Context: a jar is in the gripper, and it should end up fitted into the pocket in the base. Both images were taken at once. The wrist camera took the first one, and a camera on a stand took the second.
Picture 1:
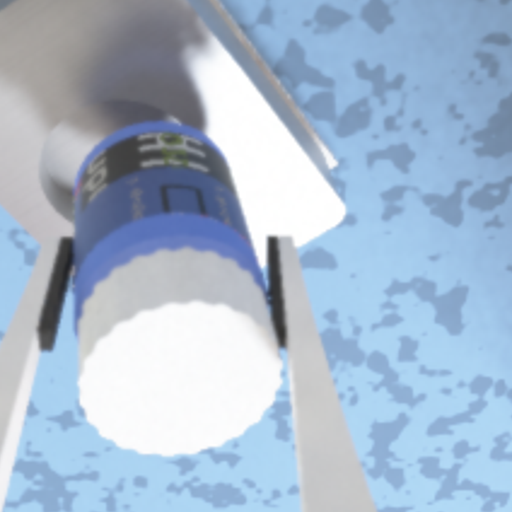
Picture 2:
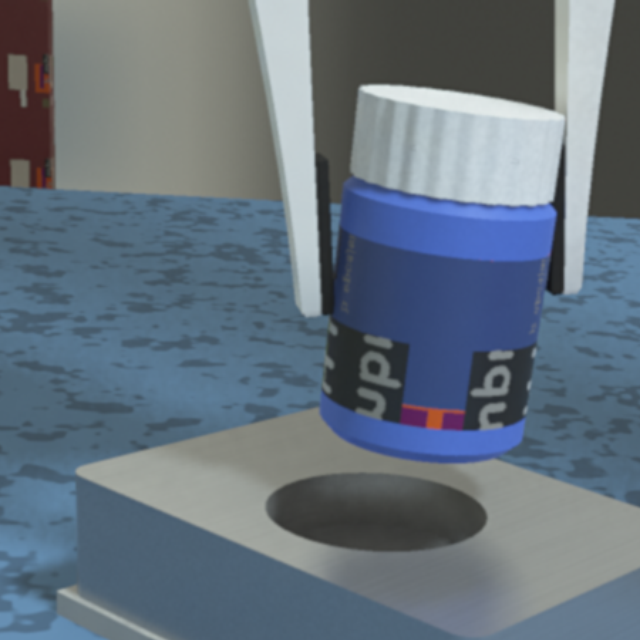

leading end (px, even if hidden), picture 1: (153, 184)
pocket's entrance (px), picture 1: (120, 170)
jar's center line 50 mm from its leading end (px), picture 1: (181, 377)
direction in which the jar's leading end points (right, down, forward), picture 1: [-0.14, -0.41, 0.90]
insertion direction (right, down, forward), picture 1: [-0.08, -0.42, 0.90]
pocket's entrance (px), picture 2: (377, 509)
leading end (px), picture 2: (420, 434)
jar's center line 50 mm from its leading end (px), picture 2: (461, 109)
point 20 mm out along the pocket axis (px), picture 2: (384, 386)
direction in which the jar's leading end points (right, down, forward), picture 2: [-0.14, 0.93, 0.33]
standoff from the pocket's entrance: 11.0 mm
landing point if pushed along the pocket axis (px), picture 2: (415, 500)
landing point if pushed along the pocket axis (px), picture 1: (152, 155)
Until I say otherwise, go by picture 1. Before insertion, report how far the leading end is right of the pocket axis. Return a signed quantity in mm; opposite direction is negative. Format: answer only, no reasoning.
7.0
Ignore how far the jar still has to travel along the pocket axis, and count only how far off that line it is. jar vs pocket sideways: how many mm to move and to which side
7.0 mm, left
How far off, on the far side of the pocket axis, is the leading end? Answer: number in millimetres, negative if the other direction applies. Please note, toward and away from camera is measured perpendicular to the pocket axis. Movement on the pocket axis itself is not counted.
-3.8
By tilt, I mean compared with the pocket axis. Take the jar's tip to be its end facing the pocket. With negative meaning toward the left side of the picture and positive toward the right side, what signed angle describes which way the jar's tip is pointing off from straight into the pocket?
-3.5°
